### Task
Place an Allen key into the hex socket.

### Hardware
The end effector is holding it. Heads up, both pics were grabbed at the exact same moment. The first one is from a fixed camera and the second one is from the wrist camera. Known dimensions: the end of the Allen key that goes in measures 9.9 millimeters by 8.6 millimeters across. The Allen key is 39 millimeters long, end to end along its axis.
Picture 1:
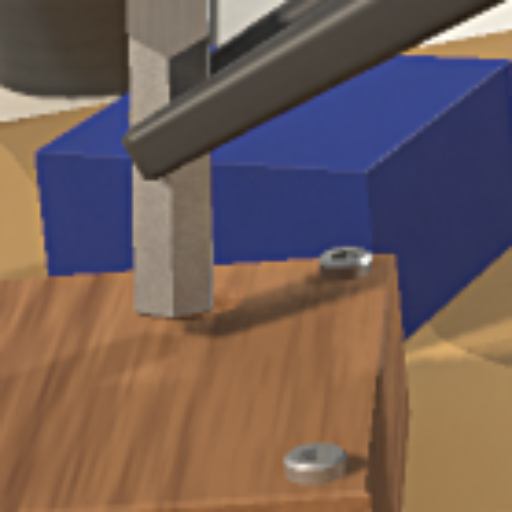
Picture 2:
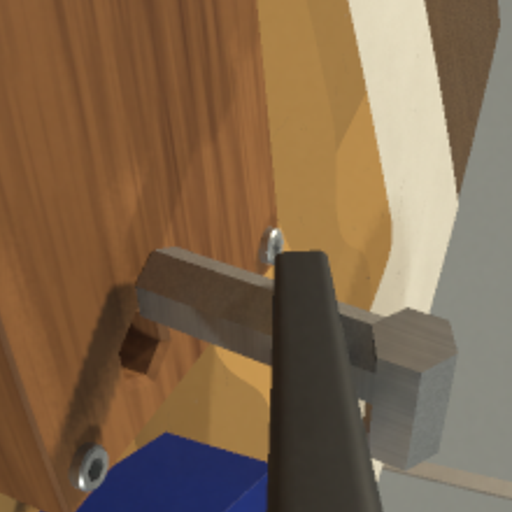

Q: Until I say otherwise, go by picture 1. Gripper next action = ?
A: Swing the Allen key's tail end 5° to the left and 5° toward the viewer, pivoting on its tip. Turn it 4° clockwise, as seen from its tail end. Shift the Allen key 2.1 mm to the right and 11.0 mm away from the viewer. Then guide it straight in.
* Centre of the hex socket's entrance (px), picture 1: (192, 300)
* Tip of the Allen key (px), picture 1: (174, 310)
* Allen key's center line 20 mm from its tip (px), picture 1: (171, 132)
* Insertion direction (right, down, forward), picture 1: [0.09, 0.98, 0.16]
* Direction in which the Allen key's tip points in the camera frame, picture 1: [0.02, 1.00, 0.07]
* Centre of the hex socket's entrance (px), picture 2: (146, 346)
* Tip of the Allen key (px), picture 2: (154, 279)
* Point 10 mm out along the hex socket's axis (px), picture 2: (211, 363)
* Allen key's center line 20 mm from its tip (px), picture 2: (295, 330)
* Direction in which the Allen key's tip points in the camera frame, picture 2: [-0.86, -0.28, 0.43]
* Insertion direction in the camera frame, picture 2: [-0.89, -0.16, 0.43]
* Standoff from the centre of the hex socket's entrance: 3.0 mm
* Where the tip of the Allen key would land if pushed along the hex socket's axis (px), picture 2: (134, 275)
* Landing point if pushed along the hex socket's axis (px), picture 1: (177, 336)
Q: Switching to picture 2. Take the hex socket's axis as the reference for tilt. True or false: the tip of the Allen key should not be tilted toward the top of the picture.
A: True
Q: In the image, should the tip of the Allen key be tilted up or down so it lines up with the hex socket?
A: down
